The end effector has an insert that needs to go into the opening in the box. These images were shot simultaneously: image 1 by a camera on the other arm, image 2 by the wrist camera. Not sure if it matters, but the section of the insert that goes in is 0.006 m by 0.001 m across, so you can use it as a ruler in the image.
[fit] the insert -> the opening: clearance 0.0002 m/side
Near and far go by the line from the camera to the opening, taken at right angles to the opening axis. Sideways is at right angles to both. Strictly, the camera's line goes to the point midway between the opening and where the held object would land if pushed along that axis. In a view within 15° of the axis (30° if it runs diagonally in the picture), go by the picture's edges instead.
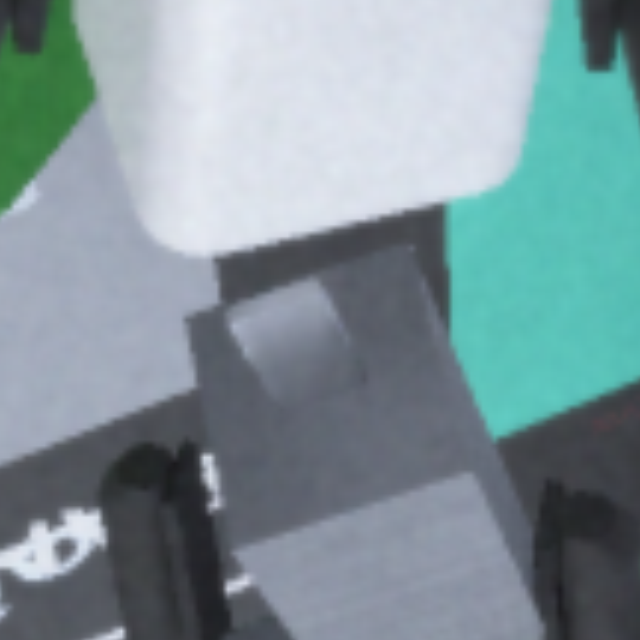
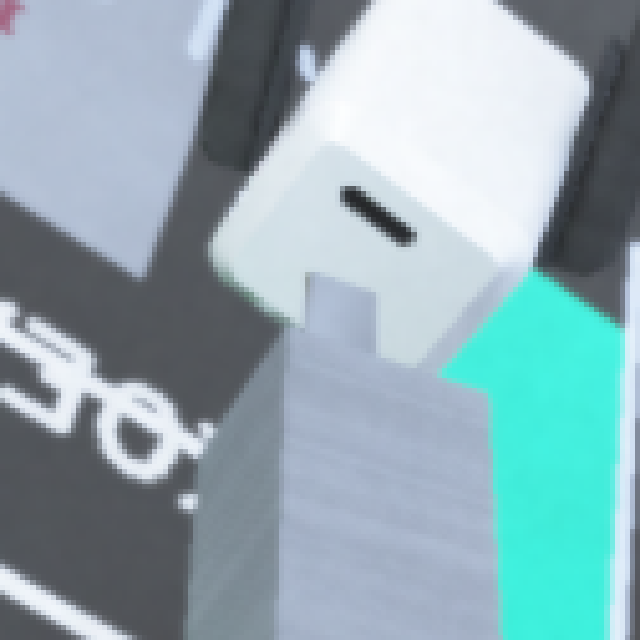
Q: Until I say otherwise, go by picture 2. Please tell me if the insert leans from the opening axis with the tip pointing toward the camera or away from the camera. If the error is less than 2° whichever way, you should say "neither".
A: Toward
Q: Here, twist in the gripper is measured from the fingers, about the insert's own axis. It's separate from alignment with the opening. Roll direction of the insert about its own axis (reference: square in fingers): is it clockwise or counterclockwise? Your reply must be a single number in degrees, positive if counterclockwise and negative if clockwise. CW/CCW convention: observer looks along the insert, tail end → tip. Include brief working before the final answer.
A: Across its tip, its midline runs from [305, 273] to [377, 298]
Square in the fingers, that would run from [301, 284] to [381, 287]
So it's rolled about 24° clockwise
=> -24
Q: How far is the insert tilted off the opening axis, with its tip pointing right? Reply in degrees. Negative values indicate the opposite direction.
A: -18
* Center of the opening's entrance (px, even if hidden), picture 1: [288, 172]
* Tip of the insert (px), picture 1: [273, 300]
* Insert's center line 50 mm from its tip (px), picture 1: [426, 580]
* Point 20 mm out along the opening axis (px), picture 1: [263, 388]
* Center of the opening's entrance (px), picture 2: [377, 216]
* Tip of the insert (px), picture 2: [341, 286]
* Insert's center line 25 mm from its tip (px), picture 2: [339, 553]
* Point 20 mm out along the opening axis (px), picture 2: [313, 341]
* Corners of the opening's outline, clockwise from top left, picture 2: [349, 185], [415, 233], [404, 246], [339, 198]
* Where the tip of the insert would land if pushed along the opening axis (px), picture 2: [377, 217]
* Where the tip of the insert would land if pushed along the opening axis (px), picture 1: [288, 170]
